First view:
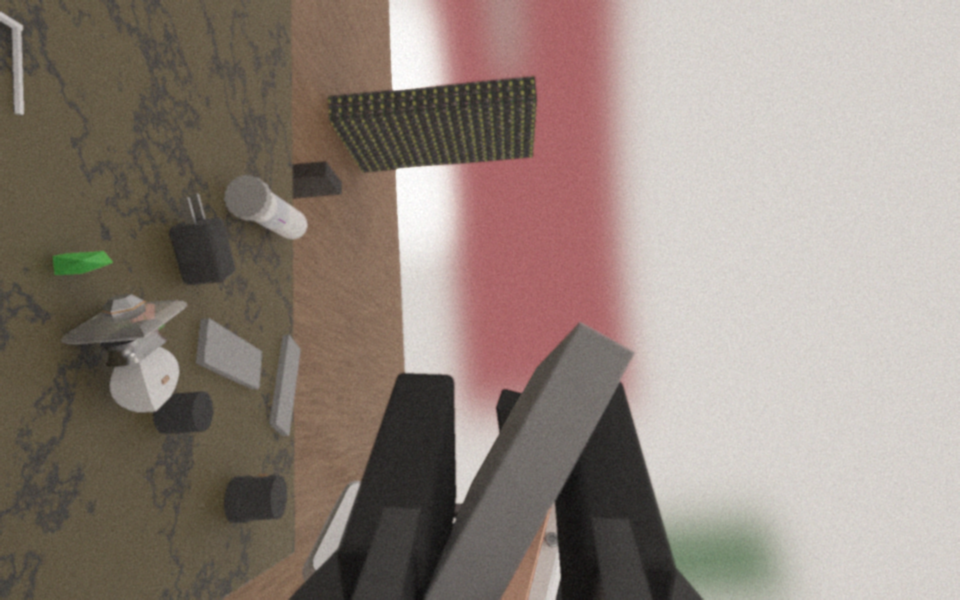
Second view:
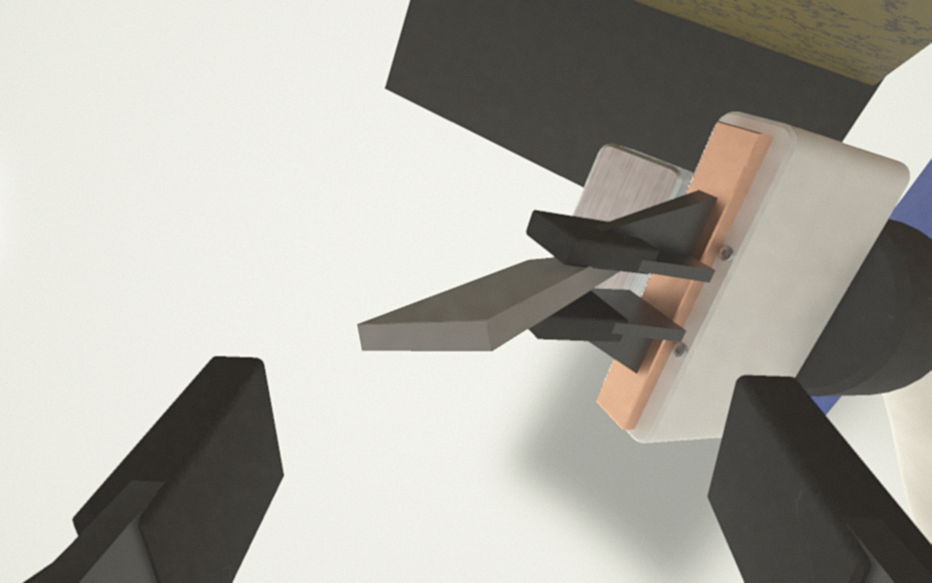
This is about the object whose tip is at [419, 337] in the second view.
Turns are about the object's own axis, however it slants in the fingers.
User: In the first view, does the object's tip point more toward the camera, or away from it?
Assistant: away
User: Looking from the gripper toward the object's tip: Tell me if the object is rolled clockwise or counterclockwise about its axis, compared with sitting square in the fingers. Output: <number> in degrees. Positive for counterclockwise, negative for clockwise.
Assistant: -28
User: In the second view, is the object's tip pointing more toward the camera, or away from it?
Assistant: toward
